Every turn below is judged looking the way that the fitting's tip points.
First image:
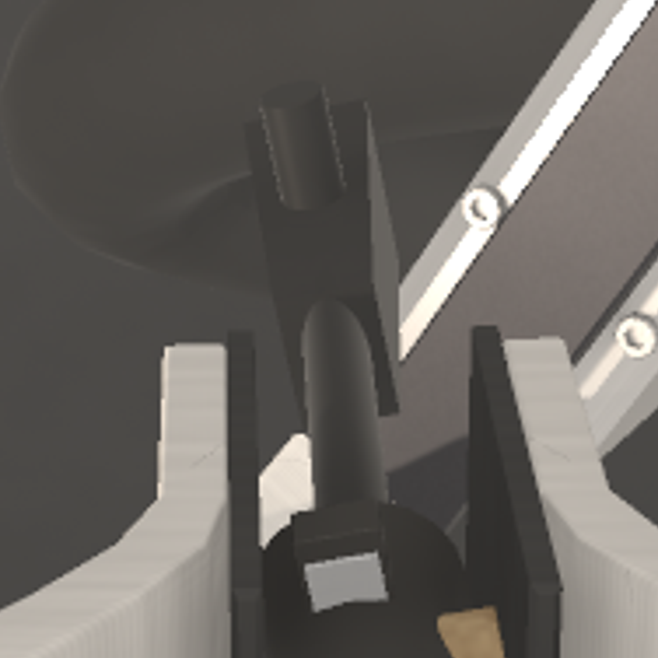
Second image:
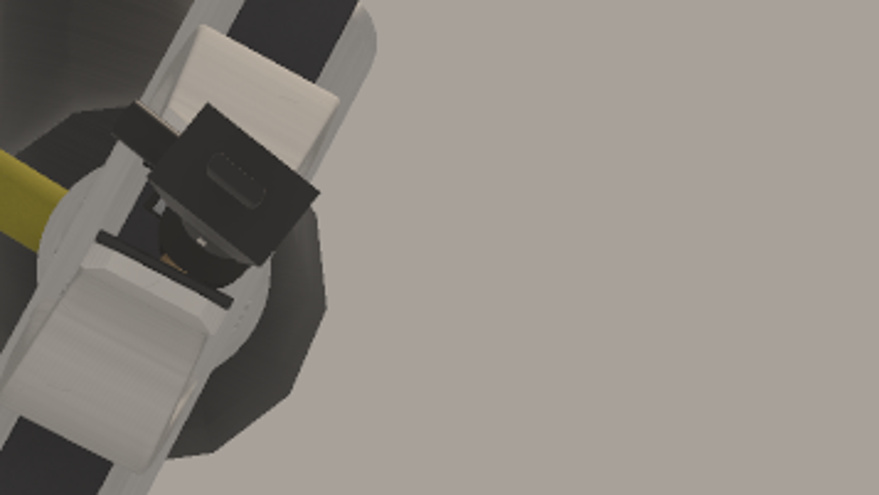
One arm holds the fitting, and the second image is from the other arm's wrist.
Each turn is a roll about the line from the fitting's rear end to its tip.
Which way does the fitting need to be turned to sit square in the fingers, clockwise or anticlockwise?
clockwise
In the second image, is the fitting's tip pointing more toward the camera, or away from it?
toward
